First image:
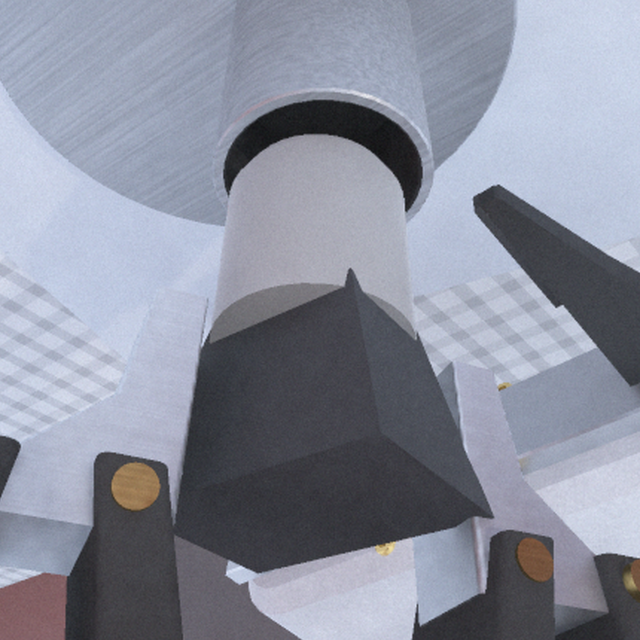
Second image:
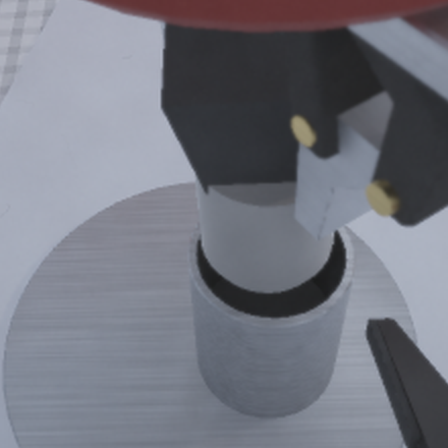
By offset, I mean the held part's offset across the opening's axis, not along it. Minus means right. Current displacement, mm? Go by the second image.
1 mm
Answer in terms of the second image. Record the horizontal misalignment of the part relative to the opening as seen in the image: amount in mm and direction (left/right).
1 mm left
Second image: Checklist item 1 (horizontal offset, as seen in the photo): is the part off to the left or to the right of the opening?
Left
